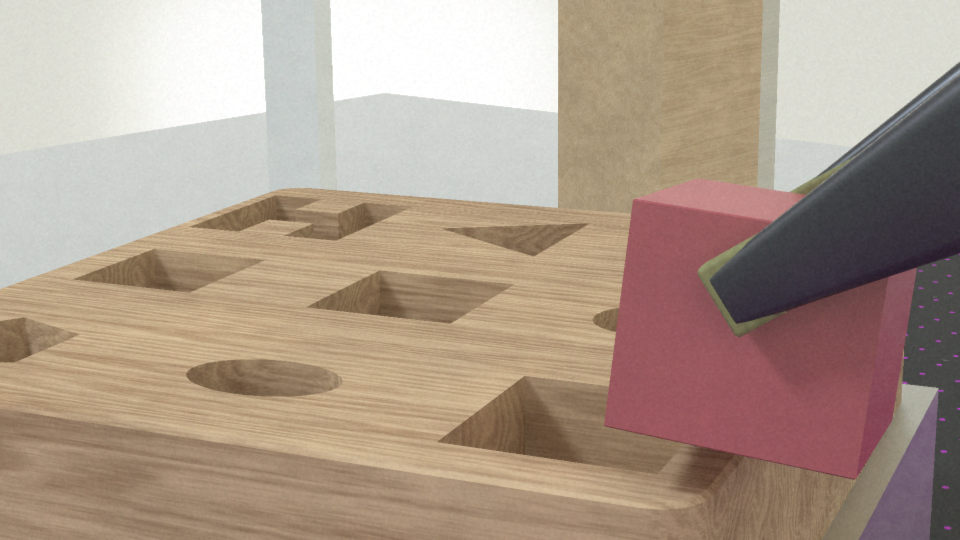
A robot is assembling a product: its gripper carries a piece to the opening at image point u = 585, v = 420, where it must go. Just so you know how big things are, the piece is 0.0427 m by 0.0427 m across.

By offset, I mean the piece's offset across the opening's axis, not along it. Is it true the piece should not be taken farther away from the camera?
No
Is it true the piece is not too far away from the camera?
Yes
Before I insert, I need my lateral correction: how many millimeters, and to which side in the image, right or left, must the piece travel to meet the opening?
31.2 mm, left
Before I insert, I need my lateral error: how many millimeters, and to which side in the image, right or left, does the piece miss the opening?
31.2 mm, right
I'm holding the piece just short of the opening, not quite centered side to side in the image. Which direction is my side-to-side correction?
Leftward.
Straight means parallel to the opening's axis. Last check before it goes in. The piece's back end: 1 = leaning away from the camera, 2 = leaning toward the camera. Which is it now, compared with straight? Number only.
1
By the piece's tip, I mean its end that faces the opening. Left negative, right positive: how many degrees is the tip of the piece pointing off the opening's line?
-7°
